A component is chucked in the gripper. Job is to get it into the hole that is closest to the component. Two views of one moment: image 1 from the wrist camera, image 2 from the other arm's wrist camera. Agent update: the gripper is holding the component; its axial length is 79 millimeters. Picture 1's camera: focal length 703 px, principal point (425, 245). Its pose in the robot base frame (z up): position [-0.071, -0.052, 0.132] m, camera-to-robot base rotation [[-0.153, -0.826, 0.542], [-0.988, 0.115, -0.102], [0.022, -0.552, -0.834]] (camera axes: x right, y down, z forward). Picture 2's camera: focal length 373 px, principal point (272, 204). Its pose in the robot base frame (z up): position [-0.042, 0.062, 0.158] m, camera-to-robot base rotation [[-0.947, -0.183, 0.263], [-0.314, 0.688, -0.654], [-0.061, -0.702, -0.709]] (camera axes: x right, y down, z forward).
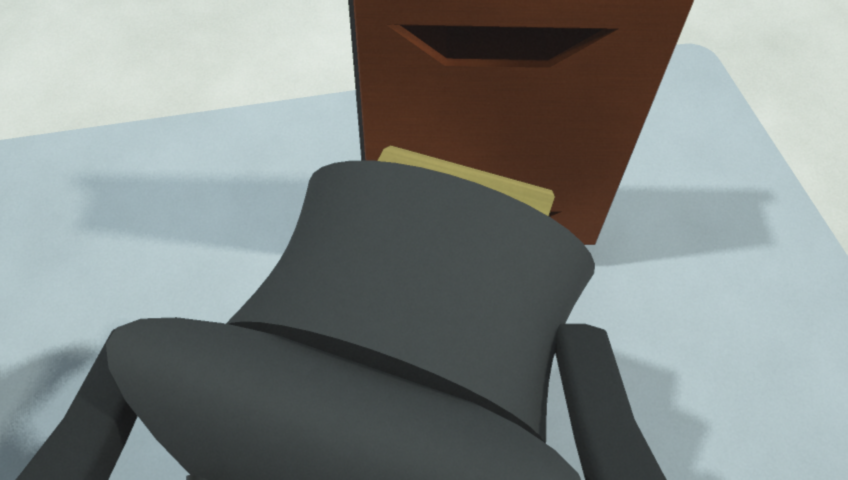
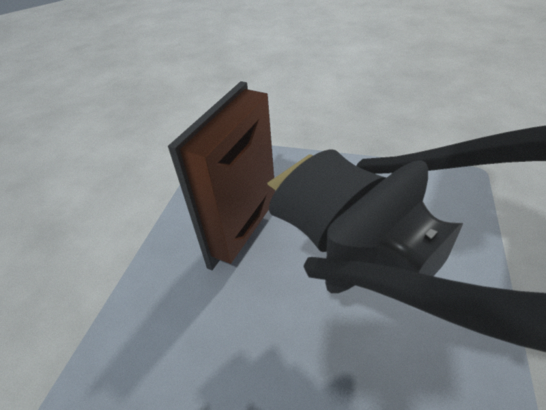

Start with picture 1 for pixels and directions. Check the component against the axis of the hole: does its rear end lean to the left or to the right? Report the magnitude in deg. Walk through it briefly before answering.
Tip at (468, 175)
50 mm back along its center line: (352, 448)
If it were straight, that would be at (481, 472)
The difference has a component of 126.9 px to the left
At about 7.5 px/mm, that's 126.9 / 7.5 = 16.9 mm
Its rear end leans asin(16.9 / 50) = 20° that way, so its tip points to the right
Answer: Left, 20 degrees
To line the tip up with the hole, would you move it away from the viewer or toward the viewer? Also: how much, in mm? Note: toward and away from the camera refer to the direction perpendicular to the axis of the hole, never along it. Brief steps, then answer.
Picture 1: tip at (468, 175), hole at (500, 47)
Picture 2: tip at (288, 171), hole at (240, 148)
Let g be the gap along the axis, d the offset away from picture 1's camera, and s the offset to the right in picture 1
s ≈ -7.2 mm
In picture 1 it looks 20.5 mm out along the axis: 0.66 g + 0.75 d + 0.03 s = 20.5
In picture 2 it looks 26.1 mm out along the axis: 0.88 g + 0.36 d + 0.31 s = 26.1
Solving: g = 32.6 mm, d = -1.1 mm
Answer: Away, 1.1 mm
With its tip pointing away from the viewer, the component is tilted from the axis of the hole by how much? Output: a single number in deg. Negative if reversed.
3
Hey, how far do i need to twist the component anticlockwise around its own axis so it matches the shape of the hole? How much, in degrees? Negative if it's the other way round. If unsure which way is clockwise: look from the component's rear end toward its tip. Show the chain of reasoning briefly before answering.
Across its tip, its midline runs from (394, 155) to (546, 197)
Matched to the hole, that would run from (394, 153) to (546, 198)
So it's rolled about 1° anticlockwise
Answer: -1
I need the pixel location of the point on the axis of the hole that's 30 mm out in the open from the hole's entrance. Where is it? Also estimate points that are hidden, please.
(510, 164)
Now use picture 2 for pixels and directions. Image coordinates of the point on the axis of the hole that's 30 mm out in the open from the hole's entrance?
(290, 161)
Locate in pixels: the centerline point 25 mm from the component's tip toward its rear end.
(327, 195)
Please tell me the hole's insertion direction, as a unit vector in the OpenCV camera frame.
[-0.89, -0.29, 0.36]
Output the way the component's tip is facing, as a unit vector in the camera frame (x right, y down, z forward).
[-0.68, -0.49, 0.55]
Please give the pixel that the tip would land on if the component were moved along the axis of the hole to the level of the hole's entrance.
(233, 155)
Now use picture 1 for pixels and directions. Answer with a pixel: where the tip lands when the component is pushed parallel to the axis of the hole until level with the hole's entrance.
(463, 46)
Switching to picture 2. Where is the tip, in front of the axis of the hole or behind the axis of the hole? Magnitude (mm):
In front, 5.3 mm
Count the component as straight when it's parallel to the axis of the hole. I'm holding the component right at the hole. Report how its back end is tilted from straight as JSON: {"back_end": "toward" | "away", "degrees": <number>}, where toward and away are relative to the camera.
{"back_end": "toward", "degrees": 15}
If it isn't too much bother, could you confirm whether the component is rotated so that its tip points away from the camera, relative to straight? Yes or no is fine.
Yes
